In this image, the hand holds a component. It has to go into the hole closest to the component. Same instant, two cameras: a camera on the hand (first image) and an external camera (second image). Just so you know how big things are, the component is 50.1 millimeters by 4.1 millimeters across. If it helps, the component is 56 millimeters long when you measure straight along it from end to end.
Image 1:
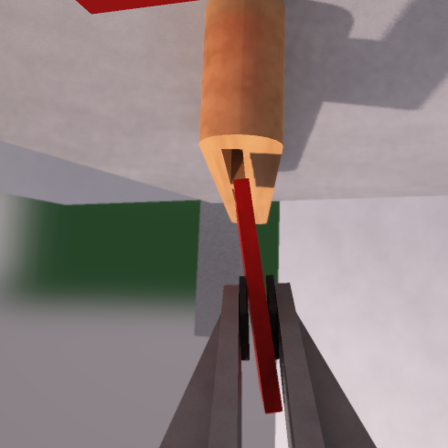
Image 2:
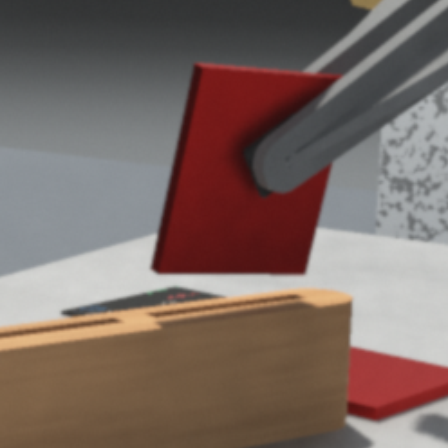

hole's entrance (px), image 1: (235, 169)
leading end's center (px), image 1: (241, 201)
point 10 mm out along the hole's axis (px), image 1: (234, 201)
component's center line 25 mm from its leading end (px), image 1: (253, 284)
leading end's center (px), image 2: (229, 272)
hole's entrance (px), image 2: (227, 305)
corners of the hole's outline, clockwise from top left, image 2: (144, 313), (293, 294), (306, 297), (156, 317)
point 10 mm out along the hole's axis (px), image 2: (228, 269)
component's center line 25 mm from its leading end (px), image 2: (249, 184)
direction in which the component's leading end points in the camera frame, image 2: [-0.20, 0.93, 0.30]
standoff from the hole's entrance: 9.7 mm
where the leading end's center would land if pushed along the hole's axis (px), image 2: (228, 307)
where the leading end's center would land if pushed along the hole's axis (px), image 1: (242, 170)

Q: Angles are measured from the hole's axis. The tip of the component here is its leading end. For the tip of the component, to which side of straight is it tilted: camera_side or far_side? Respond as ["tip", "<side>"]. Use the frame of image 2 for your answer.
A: ["tip", "far_side"]

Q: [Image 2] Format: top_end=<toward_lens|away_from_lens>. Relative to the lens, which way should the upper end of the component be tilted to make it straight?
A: top_end=away_from_lens

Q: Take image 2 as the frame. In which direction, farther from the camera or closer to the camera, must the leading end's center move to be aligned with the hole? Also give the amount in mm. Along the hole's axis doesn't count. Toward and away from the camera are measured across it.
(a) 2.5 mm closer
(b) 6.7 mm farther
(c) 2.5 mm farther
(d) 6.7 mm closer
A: c

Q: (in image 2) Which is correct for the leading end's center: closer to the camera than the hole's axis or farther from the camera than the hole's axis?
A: closer

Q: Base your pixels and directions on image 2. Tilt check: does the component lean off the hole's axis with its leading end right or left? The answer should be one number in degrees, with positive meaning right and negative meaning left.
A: -10

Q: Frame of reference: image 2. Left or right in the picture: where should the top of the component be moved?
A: Left

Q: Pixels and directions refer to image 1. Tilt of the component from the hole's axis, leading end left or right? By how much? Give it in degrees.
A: 10° left
